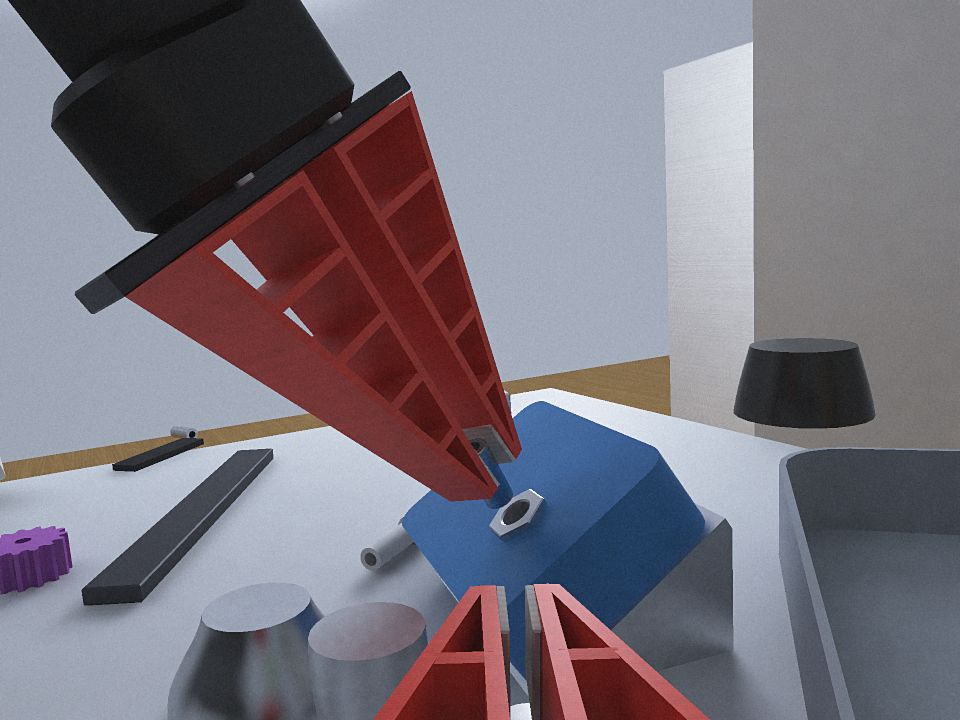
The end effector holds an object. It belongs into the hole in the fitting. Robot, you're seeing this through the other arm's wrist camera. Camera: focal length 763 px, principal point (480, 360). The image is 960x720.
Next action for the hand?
Swing the object's tail end 8 deg left and 10 deg to the far side, pivoting on its tip. Shift the object 1 mm right and 1 mm to the far side. Then push it straight in.
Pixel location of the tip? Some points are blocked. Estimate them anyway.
(499, 498)
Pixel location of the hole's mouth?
(515, 511)
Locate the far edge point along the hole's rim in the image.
(510, 505)
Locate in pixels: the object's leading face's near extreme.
(505, 505)
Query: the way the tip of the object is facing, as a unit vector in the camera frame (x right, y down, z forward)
[0.40, 0.79, 0.46]
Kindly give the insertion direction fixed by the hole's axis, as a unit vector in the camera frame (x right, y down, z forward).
[0.57, 0.76, 0.31]
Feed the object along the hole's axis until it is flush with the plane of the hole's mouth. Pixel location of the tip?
(513, 515)
